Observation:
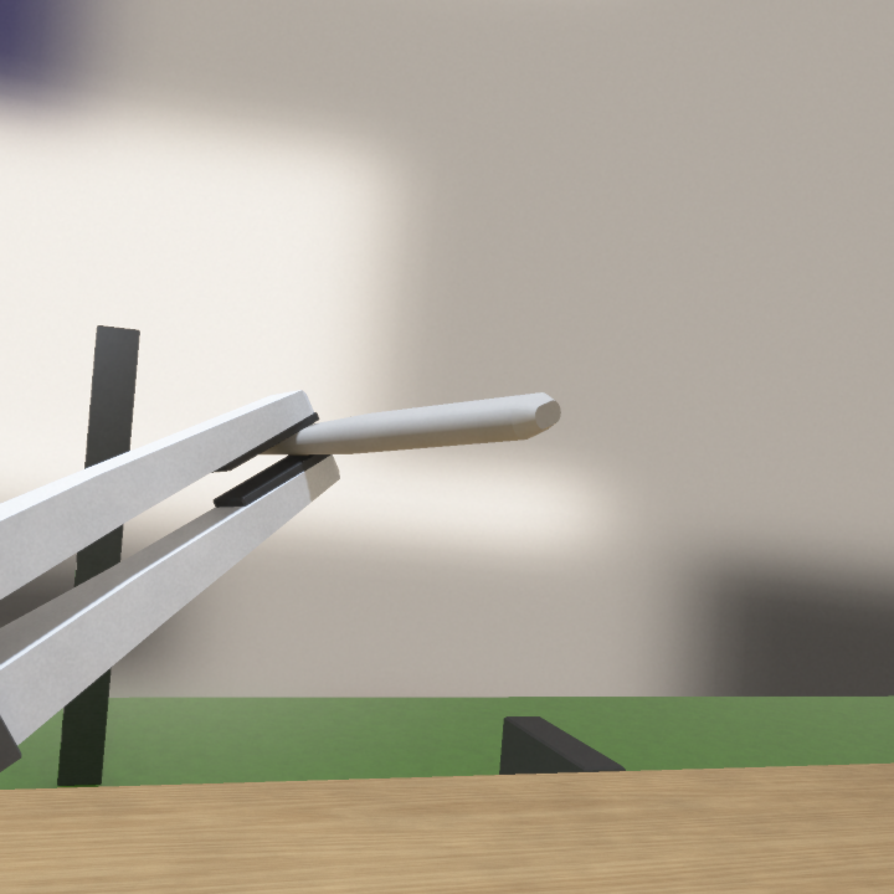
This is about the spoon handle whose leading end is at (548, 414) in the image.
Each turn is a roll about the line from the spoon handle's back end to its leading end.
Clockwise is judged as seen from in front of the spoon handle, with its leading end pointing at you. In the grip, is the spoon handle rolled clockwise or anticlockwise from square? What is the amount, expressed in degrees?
clockwise, 8°
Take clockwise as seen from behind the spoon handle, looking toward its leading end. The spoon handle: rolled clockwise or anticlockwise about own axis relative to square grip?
anticlockwise
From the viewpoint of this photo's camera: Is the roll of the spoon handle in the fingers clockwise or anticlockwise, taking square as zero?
clockwise
